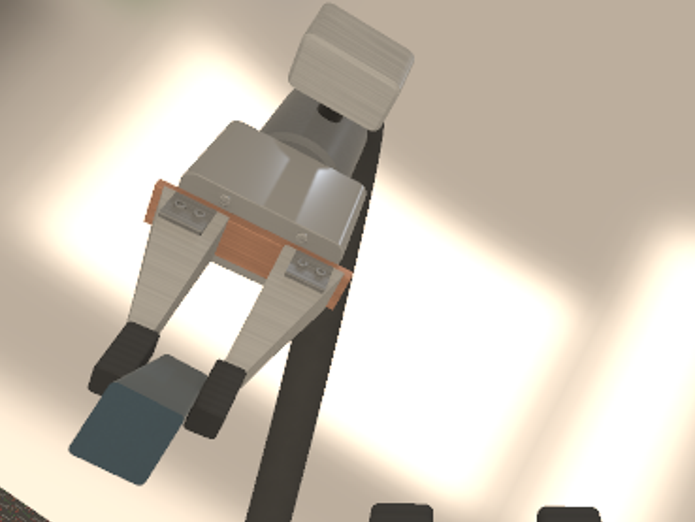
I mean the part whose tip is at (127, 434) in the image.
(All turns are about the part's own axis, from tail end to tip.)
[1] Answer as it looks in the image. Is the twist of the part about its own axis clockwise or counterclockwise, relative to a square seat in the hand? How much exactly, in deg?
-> clockwise, 5°
